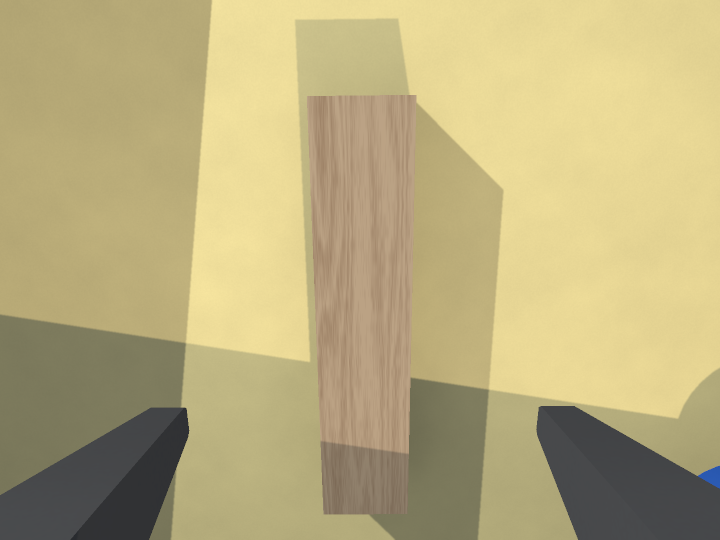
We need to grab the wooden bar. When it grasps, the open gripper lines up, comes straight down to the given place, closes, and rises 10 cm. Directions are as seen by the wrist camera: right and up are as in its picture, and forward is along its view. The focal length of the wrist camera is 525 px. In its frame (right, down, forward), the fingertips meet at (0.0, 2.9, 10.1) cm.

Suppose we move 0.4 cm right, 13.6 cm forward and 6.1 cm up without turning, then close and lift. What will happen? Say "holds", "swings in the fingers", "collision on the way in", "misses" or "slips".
holds
